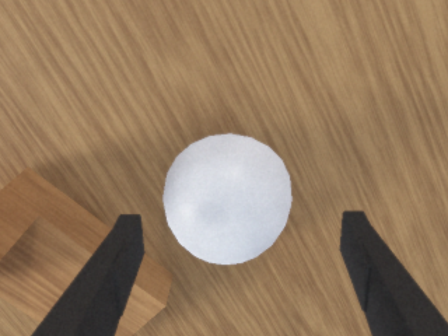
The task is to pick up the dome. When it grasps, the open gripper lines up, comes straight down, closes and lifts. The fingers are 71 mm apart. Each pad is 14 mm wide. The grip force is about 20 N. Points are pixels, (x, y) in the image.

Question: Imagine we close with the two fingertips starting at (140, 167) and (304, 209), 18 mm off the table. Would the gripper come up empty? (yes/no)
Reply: yes
